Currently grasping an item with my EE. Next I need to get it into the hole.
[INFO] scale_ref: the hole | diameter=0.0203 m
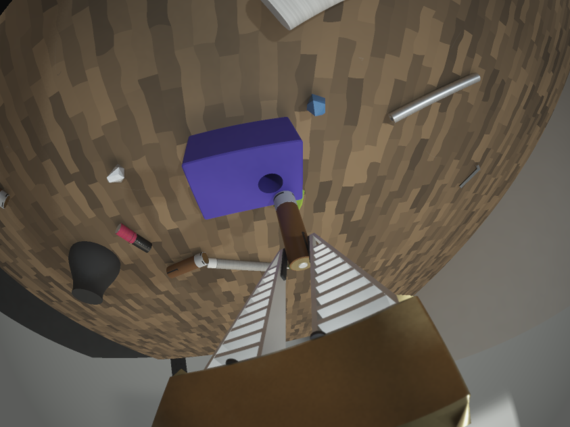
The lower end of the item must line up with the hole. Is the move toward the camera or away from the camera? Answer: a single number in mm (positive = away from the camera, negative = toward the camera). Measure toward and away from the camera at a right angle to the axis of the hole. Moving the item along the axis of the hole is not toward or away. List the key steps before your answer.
Tip at (283, 198), hole at (270, 183)
Gap along the axis ≈ 2.7 mm
Pushed straight in, it lands at (283, 196)
Its miss has a component of 15.9 px away from the camera
Scale that way ≈ 0.89 px/mm
Offset = 15.9 / 0.89 = 17.9 mm
=> -17.9
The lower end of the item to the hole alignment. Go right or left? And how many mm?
Left, 6.8 mm
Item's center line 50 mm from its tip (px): (297, 246)
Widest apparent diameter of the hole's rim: 25 px
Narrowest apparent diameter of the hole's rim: 19 px
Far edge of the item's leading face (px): (285, 205)
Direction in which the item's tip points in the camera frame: [-0.23, -0.78, 0.58]
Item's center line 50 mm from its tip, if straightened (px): (299, 245)
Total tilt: 2°
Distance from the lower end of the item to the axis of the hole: 19.1 mm
